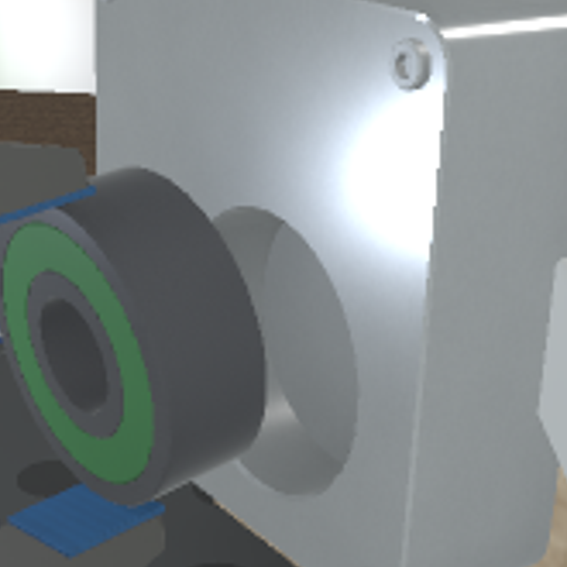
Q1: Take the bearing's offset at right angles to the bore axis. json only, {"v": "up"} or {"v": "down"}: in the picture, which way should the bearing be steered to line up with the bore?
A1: {"v": "down"}
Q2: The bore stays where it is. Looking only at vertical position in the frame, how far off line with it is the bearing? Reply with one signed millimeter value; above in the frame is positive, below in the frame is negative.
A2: +8 mm
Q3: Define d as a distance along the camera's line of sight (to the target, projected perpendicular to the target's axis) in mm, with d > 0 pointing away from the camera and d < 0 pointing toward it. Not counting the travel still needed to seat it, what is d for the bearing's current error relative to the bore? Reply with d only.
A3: -6
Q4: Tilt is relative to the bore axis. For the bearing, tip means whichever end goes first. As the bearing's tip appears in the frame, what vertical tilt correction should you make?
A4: Tip tilted down
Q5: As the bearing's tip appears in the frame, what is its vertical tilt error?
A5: Tip tilted up
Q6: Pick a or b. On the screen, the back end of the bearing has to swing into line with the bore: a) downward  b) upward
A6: b
